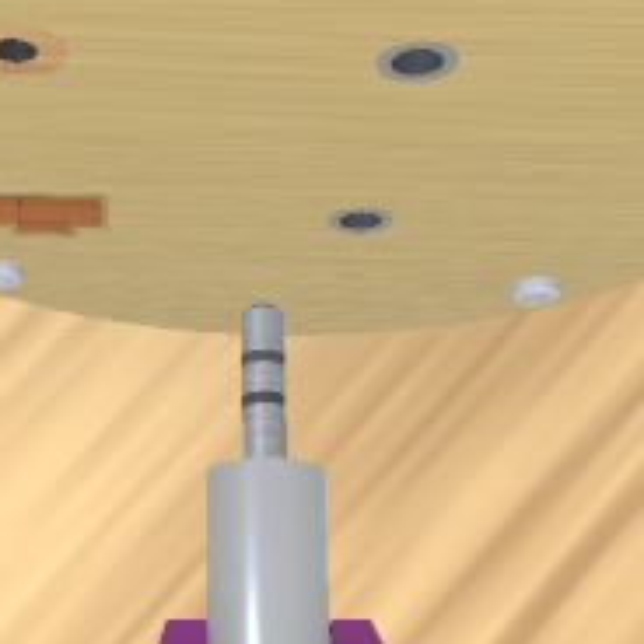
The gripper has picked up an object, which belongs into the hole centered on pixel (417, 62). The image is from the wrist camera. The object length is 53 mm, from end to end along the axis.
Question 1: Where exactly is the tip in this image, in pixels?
(262, 308)
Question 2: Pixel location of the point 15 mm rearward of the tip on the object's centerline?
(265, 485)
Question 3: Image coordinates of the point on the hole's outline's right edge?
(444, 61)
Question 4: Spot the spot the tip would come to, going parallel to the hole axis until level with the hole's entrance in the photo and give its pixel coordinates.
(264, 122)
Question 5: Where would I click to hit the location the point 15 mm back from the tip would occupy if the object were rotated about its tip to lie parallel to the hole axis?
(260, 486)
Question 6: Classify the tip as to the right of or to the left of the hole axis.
Left
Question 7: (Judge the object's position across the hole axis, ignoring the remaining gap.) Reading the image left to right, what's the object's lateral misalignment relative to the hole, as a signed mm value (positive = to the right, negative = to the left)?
-12.5 mm
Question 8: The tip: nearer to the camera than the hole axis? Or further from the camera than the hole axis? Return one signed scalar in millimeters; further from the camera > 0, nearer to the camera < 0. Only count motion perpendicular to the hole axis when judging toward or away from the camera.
9.3
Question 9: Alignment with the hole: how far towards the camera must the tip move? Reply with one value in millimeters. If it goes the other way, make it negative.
9.3
